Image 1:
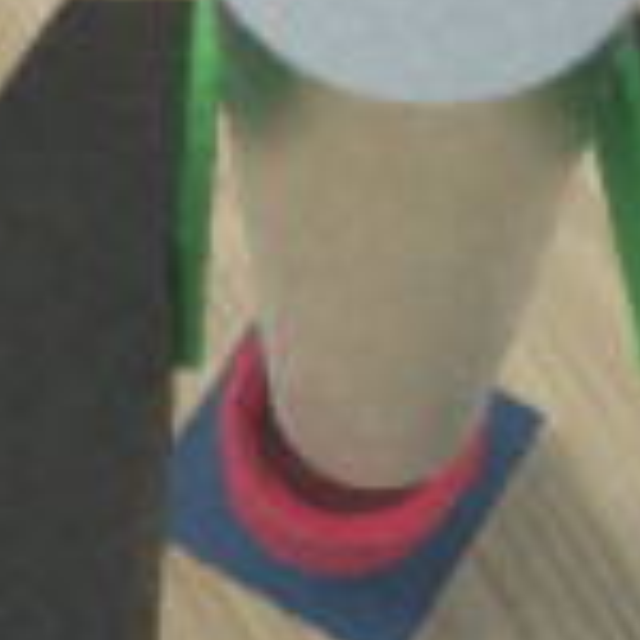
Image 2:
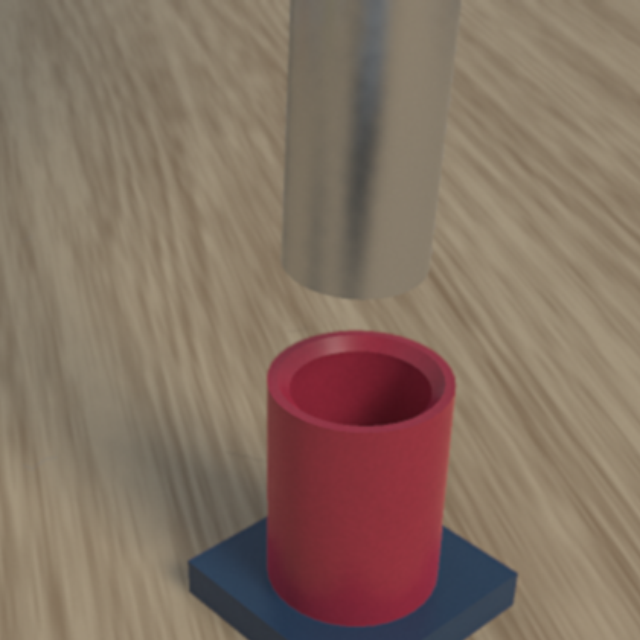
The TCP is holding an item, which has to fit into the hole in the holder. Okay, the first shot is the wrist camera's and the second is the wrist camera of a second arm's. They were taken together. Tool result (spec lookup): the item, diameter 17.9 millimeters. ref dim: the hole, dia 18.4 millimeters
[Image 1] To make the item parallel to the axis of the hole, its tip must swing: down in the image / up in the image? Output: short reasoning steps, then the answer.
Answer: Tip at (380, 384)
50 mm back along its center line: (399, 195)
If it were straight, that would be at (434, 218)
The difference has a component of 23.6 px up in the image
At about 16.79 px/mm, that's 23.6 / 16.79 = 1.4 mm
Its back end leans asin(1.4 / 50) = 2° that way, so its tip points down in the image
Answer: up

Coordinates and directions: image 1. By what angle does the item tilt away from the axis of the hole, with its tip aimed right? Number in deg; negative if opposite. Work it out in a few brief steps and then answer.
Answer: Tip at (380, 384)
50 mm back along its center line: (399, 195)
If it were straight, that would be at (434, 218)
The difference has a component of 34.5 px left
At about 17.69 px/mm, that's 34.5 / 17.69 = 2.0 mm
Its back end leans asin(2.0 / 50) = 2° that way, so its tip points right
Answer: 2

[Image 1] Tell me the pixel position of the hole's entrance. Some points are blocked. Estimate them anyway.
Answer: (353, 417)

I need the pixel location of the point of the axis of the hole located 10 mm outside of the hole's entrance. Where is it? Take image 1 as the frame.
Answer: (359, 397)

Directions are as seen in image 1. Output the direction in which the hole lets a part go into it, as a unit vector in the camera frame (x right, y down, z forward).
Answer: [-0.02, 0.43, 0.90]

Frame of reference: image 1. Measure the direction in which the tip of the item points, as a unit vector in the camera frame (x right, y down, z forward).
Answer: [0.02, 0.46, 0.89]

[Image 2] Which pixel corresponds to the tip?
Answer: (355, 260)

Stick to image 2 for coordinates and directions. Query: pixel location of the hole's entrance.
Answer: (361, 378)

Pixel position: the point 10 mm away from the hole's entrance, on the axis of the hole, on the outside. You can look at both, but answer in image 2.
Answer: (364, 309)

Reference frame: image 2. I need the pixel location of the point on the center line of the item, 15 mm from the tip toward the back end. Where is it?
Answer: (364, 143)

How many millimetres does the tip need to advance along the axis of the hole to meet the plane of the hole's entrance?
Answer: 16.5 mm

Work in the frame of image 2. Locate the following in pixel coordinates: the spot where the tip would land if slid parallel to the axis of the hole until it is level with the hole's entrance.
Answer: (350, 376)

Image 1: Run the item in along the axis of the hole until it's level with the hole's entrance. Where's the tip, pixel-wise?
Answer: (368, 417)

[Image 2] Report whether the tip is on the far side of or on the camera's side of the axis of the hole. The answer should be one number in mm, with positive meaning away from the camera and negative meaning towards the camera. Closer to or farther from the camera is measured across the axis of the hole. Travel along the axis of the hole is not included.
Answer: 0.3
